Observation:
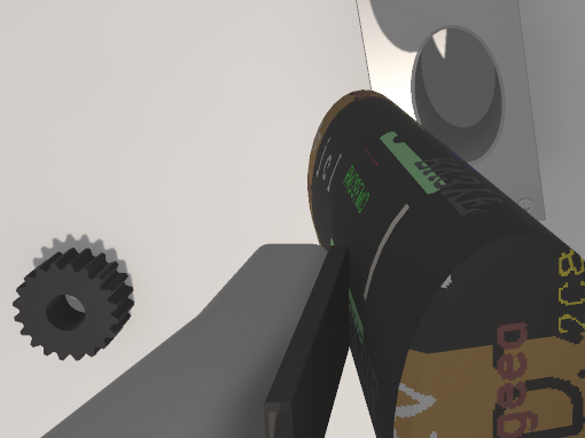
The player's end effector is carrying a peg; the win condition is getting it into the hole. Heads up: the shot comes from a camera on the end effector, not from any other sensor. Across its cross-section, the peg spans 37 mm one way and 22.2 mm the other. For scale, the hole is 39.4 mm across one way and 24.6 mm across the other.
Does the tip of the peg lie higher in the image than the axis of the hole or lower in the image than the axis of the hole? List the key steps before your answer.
Tip at (364, 182), hole at (458, 97)
Gap along the axis ≈ 70.5 mm
Pushed straight in, it lands at (394, 105)
Its miss has a component of 8.4 px down in the image
Scale that way ≈ 3.44 px/mm
Offset = 8.4 / 3.44 = 2.4 mm
Final answer: Lower
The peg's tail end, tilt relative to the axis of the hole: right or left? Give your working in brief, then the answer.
Tip at (364, 182)
50 mm back along its center line: (422, 279)
If it were straight, that would be at (318, 301)
The difference has a component of 102.7 px right
At about 7.56 px/mm, that's 102.7 / 7.56 = 13.6 mm
Its tail end leans asin(13.6 / 50) = 16° that way, so its tip points left
Final answer: Right
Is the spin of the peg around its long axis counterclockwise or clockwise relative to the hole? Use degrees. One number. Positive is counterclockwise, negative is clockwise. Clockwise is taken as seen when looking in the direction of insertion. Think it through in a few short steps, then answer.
Across its tip, its midline runs from (313, 186) to (413, 178)
Matched to the hole, that would run from (314, 193) to (413, 172)
So it's rolled about 8° clockwise
Final answer: -8
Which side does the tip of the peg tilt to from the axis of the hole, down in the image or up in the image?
Down
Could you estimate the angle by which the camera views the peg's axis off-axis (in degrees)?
17 degrees
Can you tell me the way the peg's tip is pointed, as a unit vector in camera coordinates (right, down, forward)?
[-0.26, -0.15, 0.96]
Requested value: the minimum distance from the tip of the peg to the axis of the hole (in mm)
18.4 mm
